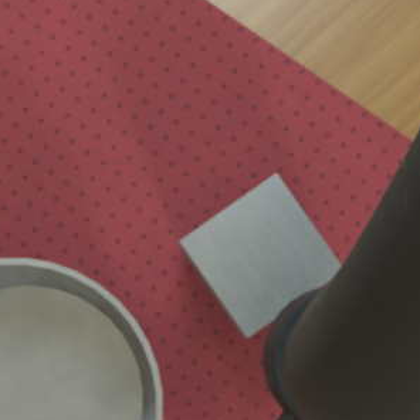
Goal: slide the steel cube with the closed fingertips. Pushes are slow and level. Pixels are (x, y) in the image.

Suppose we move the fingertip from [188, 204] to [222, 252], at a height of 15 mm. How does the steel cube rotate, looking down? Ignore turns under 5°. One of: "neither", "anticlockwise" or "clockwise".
anticlockwise
